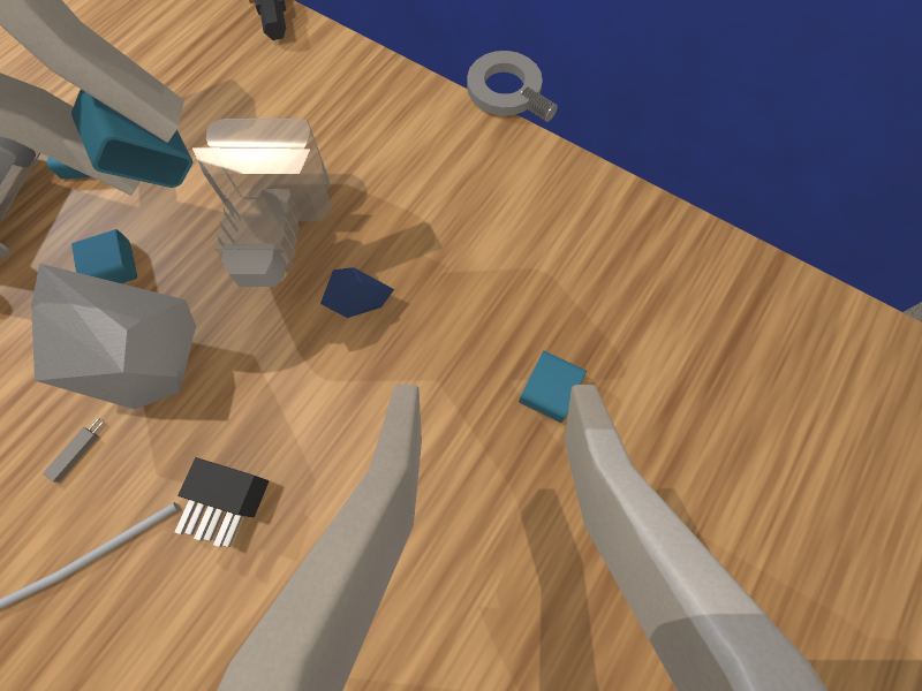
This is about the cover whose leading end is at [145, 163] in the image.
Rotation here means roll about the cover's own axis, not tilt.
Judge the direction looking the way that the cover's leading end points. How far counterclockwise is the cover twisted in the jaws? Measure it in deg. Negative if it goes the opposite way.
-7
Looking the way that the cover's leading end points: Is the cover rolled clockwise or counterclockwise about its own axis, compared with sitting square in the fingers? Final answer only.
Clockwise
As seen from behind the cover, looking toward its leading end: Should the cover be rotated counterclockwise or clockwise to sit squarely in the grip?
Counterclockwise
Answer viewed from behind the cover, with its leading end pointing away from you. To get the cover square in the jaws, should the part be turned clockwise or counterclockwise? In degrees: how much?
Counterclockwise, 7°
